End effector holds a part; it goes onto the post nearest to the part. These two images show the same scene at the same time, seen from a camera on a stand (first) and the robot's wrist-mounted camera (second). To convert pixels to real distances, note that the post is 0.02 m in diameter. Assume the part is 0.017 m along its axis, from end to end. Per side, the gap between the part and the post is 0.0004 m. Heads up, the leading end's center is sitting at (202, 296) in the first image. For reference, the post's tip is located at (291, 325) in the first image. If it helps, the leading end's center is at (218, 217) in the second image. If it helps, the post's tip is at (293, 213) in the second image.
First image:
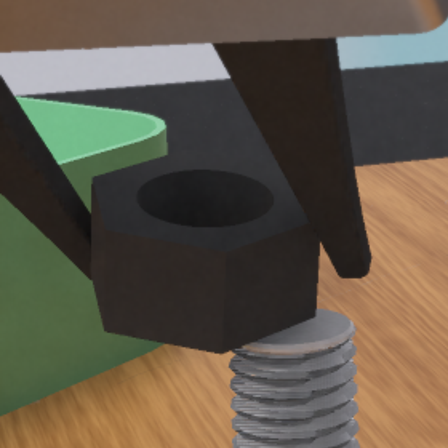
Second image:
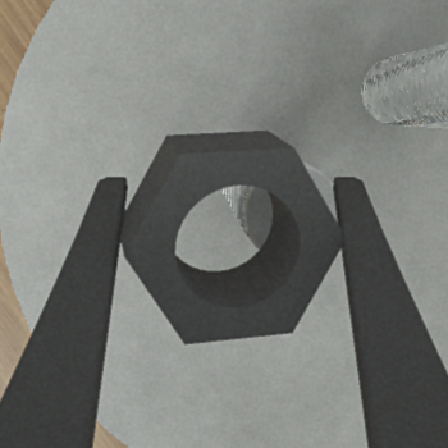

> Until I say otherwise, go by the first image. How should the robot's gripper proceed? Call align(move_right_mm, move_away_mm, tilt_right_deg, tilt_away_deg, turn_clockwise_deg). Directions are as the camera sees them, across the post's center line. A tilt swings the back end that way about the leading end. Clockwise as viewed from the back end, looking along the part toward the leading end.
align(13.5, -5.4, -4, 11, 0)
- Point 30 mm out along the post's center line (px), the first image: (284, 135)
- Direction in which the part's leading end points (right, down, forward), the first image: [-0.09, 0.93, 0.37]
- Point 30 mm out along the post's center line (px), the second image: (325, 241)
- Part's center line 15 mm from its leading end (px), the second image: (236, 243)
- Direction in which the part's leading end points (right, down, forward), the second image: [-0.21, -0.20, 0.96]
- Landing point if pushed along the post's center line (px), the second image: (217, 214)
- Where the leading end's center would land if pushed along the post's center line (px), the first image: (203, 319)

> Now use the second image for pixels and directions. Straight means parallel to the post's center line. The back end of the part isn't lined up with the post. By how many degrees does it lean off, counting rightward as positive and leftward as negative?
+8°

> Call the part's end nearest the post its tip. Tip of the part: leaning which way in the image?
Left
